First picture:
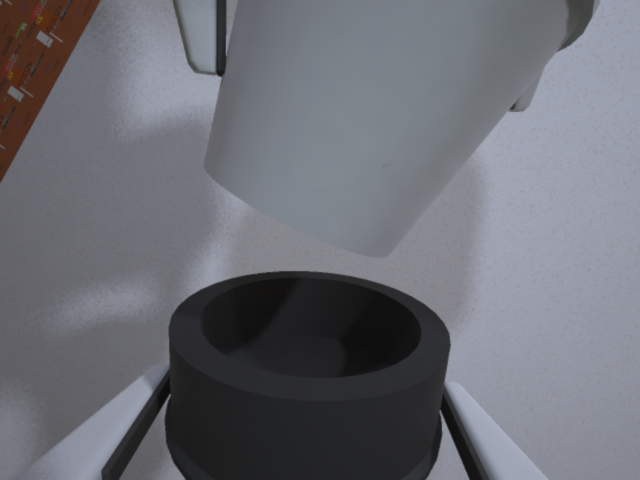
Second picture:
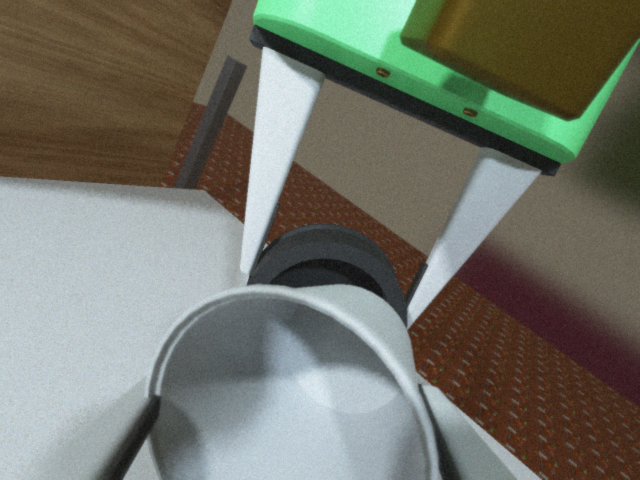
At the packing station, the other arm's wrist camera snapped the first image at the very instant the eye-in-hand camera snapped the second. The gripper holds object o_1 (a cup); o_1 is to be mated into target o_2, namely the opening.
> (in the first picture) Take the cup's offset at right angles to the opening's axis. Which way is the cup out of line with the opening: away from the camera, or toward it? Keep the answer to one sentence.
It is out of line toward the camera.

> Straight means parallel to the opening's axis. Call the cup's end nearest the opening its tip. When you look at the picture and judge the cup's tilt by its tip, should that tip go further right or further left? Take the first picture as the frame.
The tip should go further right.

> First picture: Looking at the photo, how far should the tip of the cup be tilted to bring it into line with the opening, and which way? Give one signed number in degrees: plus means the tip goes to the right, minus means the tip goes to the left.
22°

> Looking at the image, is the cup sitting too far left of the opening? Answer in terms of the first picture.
Yes

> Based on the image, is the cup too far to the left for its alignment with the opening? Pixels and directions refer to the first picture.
Yes
